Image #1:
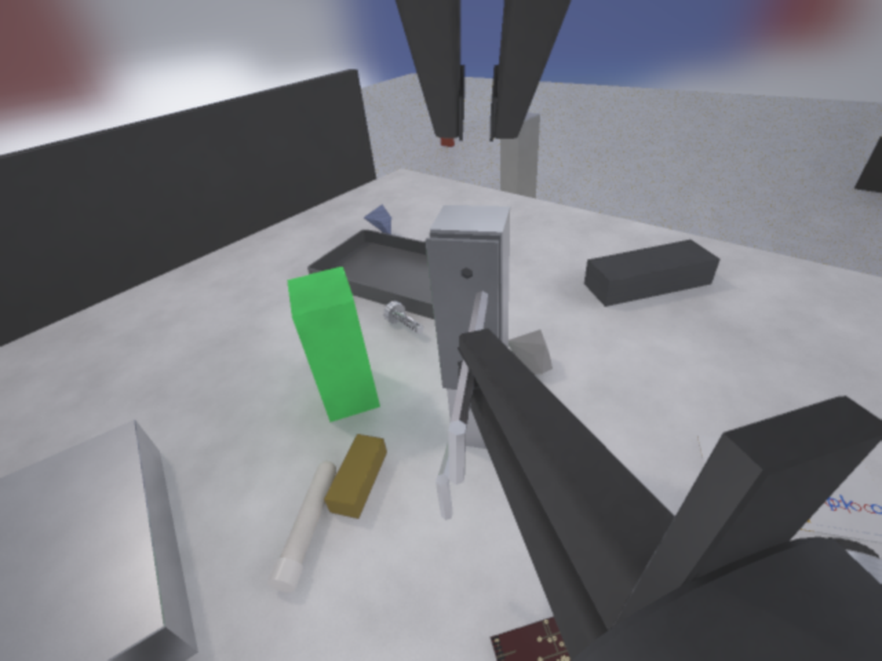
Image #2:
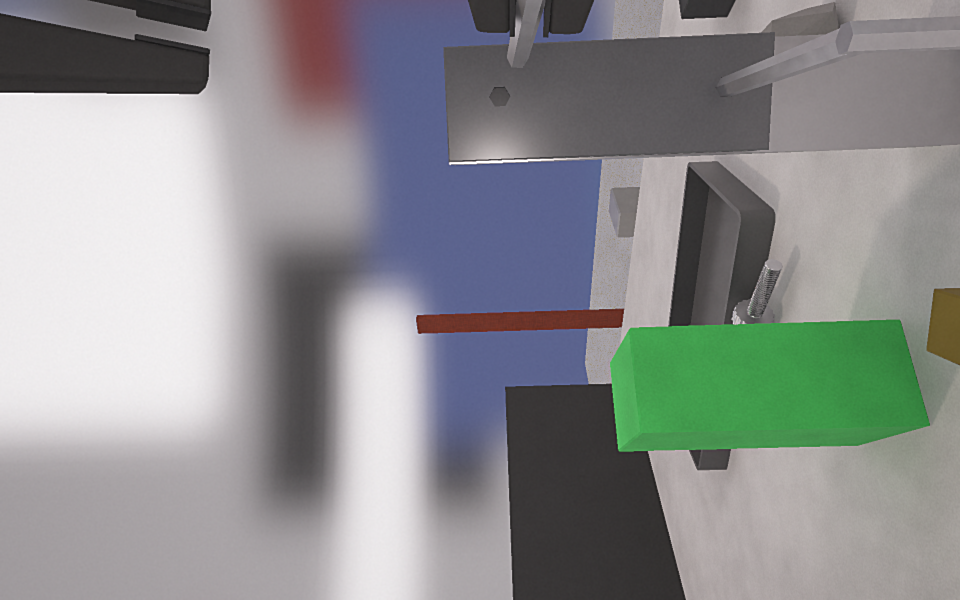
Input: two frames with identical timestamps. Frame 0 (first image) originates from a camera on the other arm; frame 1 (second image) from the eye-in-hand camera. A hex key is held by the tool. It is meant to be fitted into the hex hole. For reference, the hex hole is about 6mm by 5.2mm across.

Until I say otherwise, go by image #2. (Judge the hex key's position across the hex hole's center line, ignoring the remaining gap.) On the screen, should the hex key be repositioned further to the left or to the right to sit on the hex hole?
It should be repositioned further to the left.

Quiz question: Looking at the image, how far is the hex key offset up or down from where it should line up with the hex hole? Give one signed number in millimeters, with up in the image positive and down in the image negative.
+8.5 mm

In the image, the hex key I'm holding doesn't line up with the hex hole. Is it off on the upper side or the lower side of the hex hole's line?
upper

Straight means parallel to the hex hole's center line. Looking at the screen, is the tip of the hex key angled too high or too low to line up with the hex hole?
Too low

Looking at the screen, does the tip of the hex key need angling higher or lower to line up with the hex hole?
Higher

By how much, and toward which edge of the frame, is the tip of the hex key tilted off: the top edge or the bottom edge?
4° toward the bottom edge
